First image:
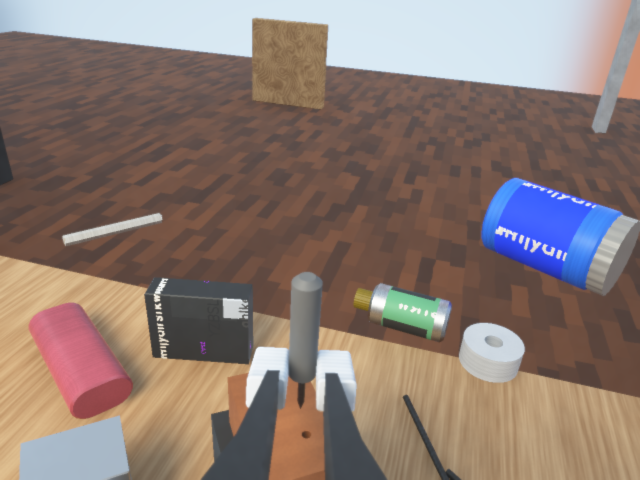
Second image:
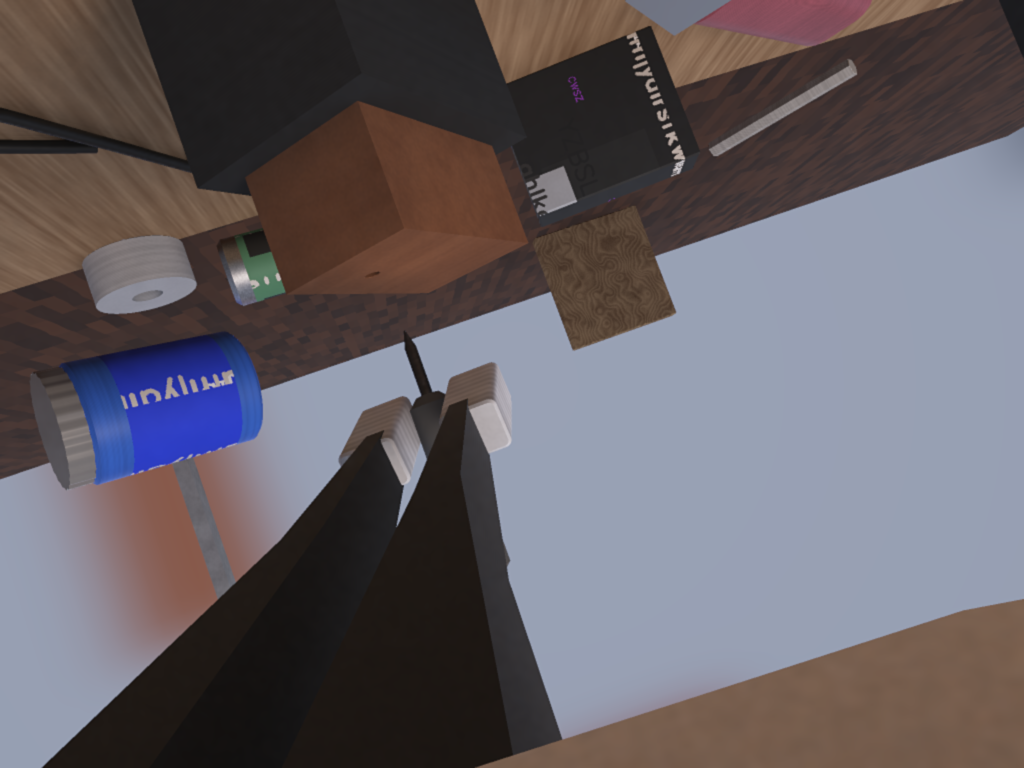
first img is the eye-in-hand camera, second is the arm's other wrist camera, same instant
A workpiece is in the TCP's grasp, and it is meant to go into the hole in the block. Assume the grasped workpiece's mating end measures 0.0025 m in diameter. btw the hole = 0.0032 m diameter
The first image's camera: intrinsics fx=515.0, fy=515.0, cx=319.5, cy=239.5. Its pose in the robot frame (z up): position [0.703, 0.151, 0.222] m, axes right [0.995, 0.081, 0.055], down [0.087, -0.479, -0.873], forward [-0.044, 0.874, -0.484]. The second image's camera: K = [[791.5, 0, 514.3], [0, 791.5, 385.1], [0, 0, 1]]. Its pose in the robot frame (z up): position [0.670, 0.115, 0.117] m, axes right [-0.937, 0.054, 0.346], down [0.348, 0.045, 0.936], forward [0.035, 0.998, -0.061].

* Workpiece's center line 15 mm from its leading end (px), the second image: (429, 399)
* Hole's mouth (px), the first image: (306, 434)
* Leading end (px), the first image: (300, 408)
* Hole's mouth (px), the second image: (372, 275)
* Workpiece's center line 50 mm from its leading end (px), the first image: (307, 284)
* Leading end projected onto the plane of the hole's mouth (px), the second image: (382, 269)
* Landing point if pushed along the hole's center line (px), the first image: (299, 436)
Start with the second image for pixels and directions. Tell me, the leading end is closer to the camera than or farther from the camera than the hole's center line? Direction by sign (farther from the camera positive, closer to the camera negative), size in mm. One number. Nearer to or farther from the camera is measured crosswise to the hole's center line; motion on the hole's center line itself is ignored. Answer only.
-1
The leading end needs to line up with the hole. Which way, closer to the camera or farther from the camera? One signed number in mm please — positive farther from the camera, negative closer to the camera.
+1
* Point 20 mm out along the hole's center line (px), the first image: (308, 392)
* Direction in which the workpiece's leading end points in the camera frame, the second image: [-0.34, -0.94, 0.07]
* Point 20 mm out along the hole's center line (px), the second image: (404, 365)
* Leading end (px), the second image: (404, 330)
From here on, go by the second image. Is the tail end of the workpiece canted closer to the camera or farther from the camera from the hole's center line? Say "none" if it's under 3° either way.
none
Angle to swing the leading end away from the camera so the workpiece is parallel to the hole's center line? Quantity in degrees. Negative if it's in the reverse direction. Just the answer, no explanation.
0
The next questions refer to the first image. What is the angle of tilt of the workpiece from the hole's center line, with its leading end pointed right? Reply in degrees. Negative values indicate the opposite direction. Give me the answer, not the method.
0
